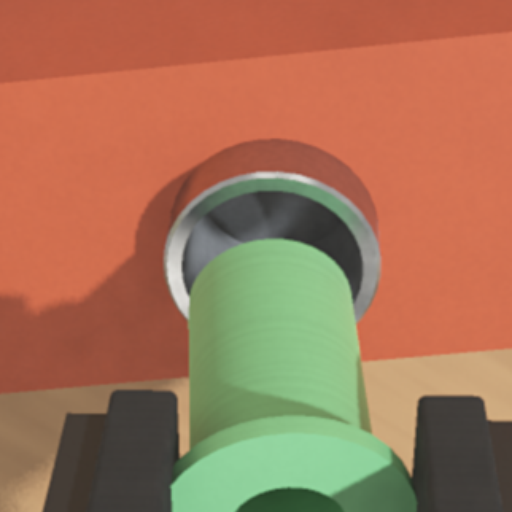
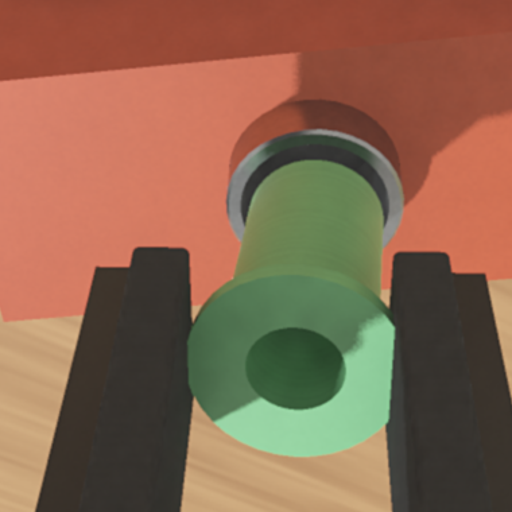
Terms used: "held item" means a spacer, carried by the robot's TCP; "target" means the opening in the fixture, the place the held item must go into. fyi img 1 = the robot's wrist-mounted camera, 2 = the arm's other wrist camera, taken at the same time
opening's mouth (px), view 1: (272, 270)
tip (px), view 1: (270, 305)
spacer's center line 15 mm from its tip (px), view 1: (278, 407)
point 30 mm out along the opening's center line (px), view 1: (262, 458)
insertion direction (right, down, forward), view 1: [0.00, -0.54, 0.84]
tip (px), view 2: (316, 220)
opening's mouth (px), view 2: (314, 207)
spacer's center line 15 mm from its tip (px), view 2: (306, 287)
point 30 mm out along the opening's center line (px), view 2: (316, 373)
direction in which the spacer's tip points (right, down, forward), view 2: [0.07, -0.46, 0.89]
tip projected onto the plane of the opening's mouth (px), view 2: (315, 199)
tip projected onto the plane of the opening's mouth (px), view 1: (271, 281)
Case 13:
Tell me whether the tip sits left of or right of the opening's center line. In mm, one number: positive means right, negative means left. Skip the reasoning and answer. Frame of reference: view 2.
0
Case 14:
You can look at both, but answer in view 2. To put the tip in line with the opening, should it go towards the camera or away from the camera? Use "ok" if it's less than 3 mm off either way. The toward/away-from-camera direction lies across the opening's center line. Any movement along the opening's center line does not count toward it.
ok
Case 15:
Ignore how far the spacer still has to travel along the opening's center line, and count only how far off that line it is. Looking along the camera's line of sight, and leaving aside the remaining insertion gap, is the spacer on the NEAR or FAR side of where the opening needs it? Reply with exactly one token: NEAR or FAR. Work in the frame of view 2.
NEAR
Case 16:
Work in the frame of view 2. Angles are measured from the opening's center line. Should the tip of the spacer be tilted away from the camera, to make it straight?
No
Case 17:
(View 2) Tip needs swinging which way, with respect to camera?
Toward the camera.
